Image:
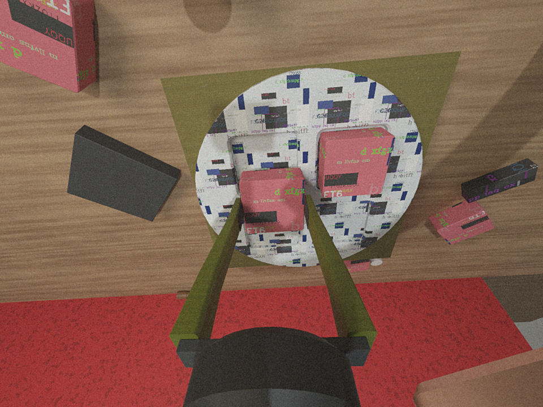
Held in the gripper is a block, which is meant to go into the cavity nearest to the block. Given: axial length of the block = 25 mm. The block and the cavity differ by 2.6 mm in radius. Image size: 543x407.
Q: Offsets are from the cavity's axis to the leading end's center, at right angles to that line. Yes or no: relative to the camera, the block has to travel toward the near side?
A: Yes
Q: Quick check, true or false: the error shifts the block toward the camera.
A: False
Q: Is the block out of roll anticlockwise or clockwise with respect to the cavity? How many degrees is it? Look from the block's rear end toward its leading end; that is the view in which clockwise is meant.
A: 1° clockwise
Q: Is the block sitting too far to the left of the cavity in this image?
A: No
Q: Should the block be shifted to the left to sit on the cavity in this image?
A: Yes
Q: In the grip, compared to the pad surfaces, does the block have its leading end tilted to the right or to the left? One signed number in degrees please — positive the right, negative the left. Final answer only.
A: -3
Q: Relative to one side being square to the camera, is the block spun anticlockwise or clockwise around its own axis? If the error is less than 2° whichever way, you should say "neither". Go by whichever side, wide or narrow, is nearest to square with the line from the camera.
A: neither
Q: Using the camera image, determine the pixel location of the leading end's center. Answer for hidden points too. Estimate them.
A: (272, 195)
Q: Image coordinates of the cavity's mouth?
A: (265, 167)
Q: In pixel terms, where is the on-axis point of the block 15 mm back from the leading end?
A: (273, 202)
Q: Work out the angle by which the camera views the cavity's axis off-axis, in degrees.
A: 26
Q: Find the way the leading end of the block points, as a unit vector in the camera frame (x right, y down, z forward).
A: [-0.04, -0.52, 0.86]
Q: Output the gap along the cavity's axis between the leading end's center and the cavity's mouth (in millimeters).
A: 8.0
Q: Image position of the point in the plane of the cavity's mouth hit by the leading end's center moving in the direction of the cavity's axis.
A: (272, 191)
